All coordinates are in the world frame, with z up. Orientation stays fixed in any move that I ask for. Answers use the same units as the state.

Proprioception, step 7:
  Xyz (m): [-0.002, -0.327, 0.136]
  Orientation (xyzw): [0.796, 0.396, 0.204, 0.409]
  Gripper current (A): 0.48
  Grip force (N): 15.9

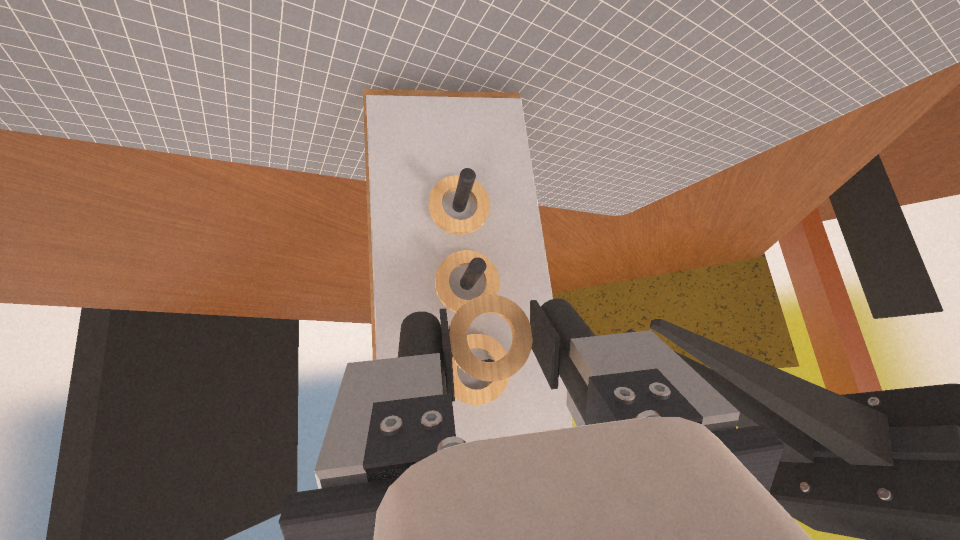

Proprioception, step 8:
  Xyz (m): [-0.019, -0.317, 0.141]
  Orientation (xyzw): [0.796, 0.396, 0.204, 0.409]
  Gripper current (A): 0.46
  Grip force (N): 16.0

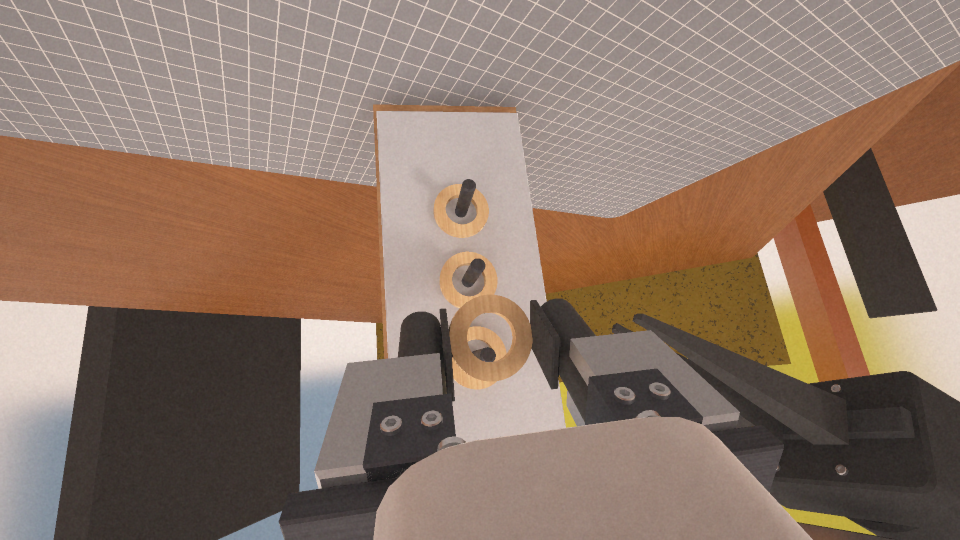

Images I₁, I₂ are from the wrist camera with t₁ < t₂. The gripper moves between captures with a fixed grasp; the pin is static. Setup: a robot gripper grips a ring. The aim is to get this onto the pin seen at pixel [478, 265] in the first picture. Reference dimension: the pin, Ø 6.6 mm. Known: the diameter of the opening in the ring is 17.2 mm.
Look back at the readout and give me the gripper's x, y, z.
[-0.019, -0.317, 0.141]
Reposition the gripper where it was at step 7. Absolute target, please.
[-0.002, -0.327, 0.136]
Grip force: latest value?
16.0 N
